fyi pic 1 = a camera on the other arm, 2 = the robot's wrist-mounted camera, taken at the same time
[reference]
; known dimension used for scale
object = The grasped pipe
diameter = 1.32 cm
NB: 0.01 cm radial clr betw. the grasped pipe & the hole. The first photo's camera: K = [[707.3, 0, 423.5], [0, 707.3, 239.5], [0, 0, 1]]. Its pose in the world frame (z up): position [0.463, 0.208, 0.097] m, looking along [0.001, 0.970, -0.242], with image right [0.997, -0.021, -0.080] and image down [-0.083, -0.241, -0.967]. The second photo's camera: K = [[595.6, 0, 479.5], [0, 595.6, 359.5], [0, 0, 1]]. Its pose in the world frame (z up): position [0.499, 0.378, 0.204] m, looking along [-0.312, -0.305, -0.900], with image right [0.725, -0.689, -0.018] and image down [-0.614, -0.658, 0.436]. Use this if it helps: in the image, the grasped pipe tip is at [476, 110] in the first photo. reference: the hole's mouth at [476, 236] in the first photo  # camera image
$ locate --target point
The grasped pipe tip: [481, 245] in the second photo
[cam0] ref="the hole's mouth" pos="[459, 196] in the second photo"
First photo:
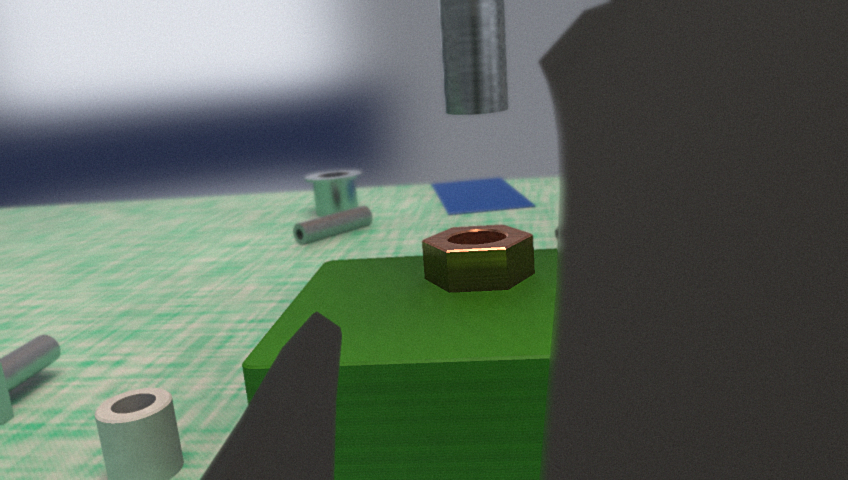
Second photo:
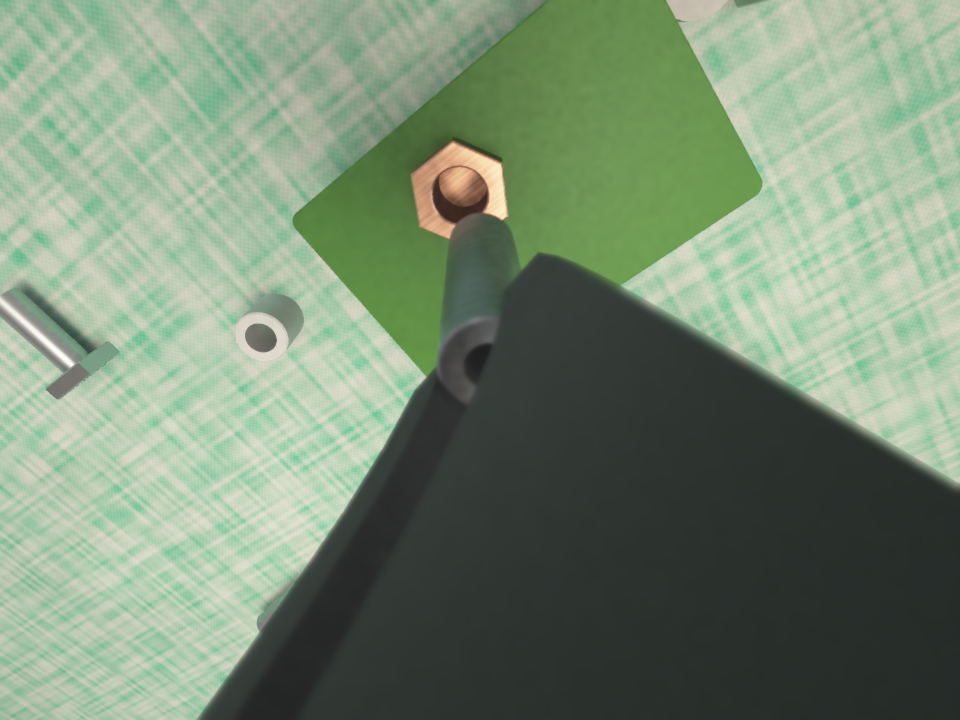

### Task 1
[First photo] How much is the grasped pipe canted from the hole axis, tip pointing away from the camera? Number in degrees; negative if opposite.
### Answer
3

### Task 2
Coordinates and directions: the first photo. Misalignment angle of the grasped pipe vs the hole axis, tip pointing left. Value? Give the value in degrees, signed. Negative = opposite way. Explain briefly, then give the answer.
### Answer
Tip at [476, 110]
20 mm back along its center line: [471, 10]
If it were straight, that would be at [470, 10]
The difference has a component of 1.0 px right
At about 5.0 px/mm, that's 1.0 / 5.0 = 0.2 mm
Its back end leans asin(0.2 / 20) = 1° that way, so its tip points left
So: 1

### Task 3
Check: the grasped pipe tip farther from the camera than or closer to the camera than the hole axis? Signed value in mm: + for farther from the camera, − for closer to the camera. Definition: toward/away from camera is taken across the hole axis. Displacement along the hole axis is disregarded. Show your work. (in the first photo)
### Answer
Tip at [476, 110], hole at [476, 236]
Gap along the axis ≈ 28.7 mm
Pushed straight in, it lands at [485, 243]
Its miss has a component of 7.7 px closer to the camera
Scale that way ≈ 1.11 px/mm
Offset = 7.7 / 1.11 = 6.9 mm
So: -6.9
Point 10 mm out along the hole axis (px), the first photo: [474, 193]
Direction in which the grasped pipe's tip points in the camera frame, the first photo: [0.07, 0.96, 0.29]
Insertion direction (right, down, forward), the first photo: [0.08, 0.97, 0.24]
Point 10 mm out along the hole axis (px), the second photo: [457, 204]
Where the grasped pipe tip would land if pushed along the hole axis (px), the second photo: [483, 214]
